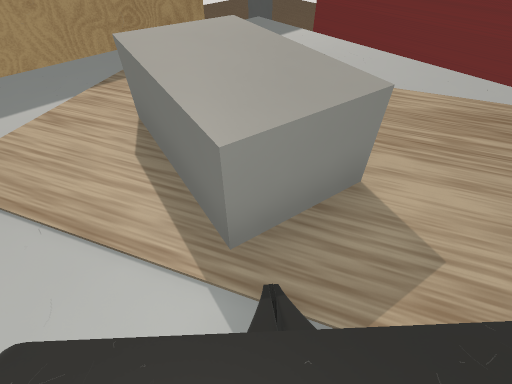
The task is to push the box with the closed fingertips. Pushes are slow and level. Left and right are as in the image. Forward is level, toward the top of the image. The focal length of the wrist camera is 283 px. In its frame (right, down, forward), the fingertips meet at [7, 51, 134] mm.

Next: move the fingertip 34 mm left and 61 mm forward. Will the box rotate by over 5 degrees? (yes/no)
yes

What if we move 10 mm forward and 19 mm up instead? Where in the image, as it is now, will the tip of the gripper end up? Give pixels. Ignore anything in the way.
[272, 260]

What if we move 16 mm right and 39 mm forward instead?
[296, 234]

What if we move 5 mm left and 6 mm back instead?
[259, 311]
